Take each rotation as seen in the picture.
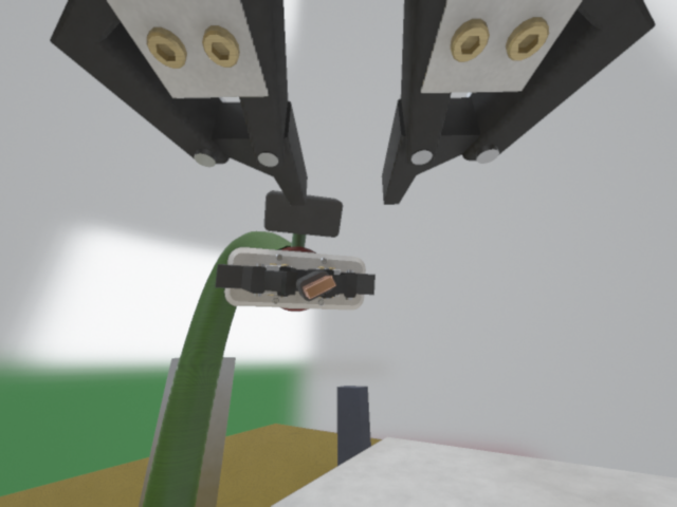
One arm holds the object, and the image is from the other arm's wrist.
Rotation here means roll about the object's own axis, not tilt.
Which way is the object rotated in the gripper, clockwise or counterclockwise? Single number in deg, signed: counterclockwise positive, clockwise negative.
29
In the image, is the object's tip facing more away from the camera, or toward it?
Toward
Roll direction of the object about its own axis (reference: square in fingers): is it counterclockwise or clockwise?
Counterclockwise
